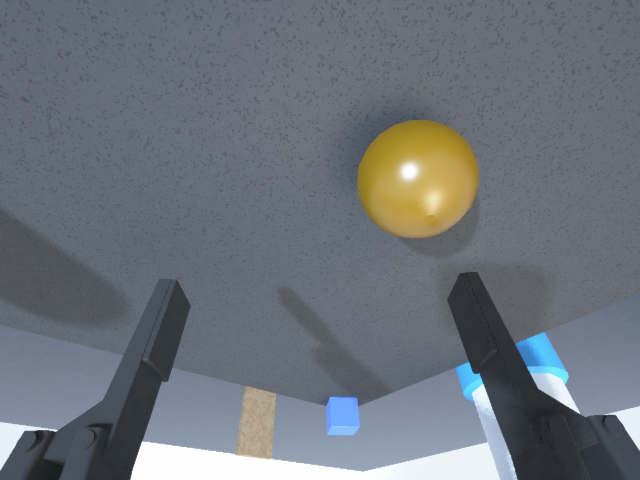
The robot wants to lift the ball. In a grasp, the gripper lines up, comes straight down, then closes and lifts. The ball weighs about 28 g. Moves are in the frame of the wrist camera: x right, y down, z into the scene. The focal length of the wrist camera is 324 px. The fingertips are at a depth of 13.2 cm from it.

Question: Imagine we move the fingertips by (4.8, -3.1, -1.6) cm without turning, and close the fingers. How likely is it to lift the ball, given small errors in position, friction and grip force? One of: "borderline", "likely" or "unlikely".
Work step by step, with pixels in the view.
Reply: Open fingertips: (301, 214) and (605, 207)
Their height above the table: 4.0 cm
Way in: clear.
The fingers overlap it by 0.5 cm from their tips.
They meet a corner or a slope.
That's too steep for friction to hold.
Answer: unlikely

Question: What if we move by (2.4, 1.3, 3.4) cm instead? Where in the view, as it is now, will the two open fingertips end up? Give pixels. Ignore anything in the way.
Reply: (259, 307) and (472, 302)

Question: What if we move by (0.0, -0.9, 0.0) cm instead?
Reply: (184, 270) and (452, 264)
